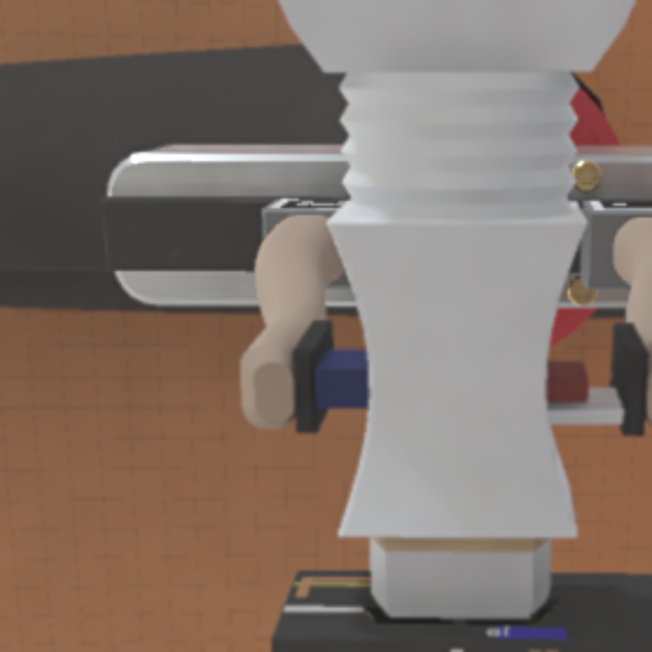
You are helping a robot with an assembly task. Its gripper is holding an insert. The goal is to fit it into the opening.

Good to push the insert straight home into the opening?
Yes. It's lined up and straight, so slide it straight in.
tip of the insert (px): [459, 609]
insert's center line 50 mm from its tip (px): [458, 44]
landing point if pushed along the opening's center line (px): [459, 610]
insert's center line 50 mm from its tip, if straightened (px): [461, 44]
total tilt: 0°
